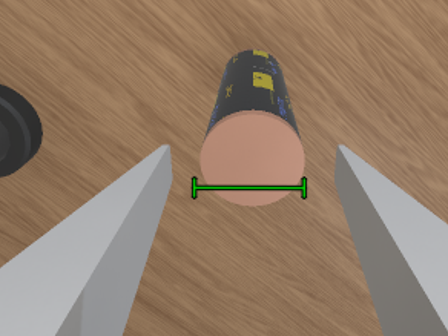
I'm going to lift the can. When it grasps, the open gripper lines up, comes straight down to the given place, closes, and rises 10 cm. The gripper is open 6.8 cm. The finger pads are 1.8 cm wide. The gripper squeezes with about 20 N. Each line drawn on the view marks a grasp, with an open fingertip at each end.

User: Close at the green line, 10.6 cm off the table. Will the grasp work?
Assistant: No
